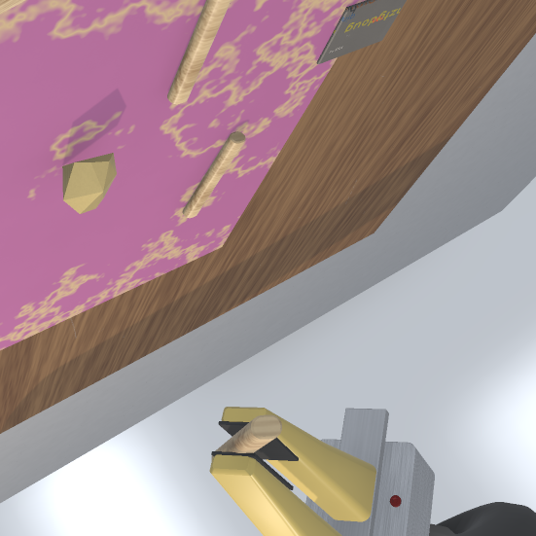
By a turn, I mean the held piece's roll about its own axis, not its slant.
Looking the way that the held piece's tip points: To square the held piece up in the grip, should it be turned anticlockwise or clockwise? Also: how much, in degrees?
17° anticlockwise

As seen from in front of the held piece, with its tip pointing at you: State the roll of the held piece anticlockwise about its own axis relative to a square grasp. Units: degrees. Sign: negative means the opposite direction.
17

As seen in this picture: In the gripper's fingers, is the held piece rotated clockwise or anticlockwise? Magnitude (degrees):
17° anticlockwise

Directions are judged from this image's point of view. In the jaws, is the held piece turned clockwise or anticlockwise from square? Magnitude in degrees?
17° anticlockwise
